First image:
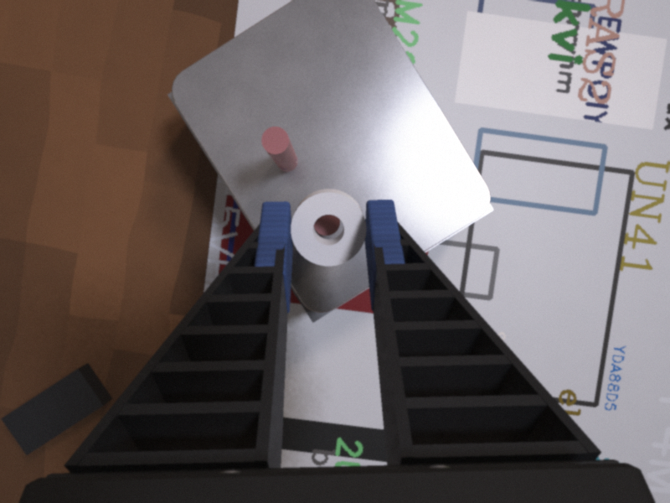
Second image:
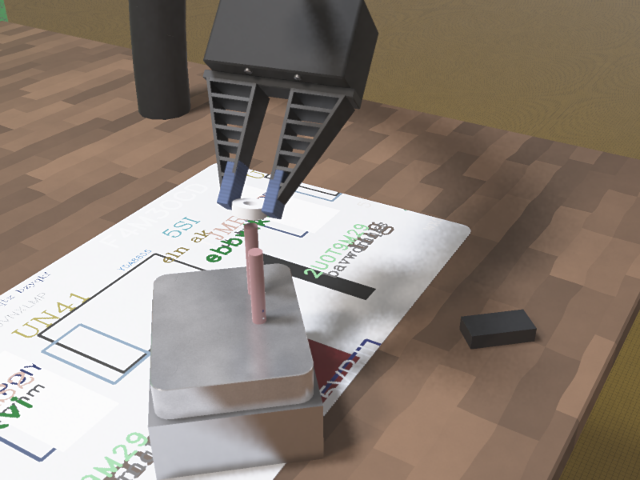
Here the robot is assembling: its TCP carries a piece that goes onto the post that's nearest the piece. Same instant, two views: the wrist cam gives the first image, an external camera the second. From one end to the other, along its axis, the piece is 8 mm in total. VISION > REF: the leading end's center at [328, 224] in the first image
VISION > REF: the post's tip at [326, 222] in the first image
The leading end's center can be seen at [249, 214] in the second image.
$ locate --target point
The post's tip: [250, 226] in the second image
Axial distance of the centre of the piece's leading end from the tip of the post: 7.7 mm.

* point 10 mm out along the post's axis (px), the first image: [326, 221]
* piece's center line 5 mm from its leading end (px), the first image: [328, 228]
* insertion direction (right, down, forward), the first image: [-0.01, -0.05, 1.00]
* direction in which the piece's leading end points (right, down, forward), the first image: [-0.01, -0.27, 0.96]
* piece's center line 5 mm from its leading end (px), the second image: [250, 207]
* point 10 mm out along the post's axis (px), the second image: [249, 212]
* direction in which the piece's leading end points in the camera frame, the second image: [-0.09, 0.94, 0.33]
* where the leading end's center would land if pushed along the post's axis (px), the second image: [250, 225]
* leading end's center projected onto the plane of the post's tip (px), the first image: [328, 224]
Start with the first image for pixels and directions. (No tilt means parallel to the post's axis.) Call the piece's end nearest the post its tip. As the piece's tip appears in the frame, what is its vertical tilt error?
Tip tilted up
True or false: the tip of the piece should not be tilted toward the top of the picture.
True
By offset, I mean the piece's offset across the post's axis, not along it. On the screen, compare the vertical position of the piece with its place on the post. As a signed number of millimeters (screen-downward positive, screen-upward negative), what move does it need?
-1 mm
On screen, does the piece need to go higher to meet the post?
Yes
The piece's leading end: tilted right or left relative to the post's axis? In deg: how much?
0°
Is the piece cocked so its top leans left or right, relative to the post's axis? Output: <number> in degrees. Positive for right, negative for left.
0
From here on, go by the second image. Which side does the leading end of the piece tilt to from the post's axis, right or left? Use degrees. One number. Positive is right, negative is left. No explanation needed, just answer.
-6
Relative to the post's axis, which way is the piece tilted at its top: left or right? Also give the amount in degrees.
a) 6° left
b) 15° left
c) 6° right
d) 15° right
c
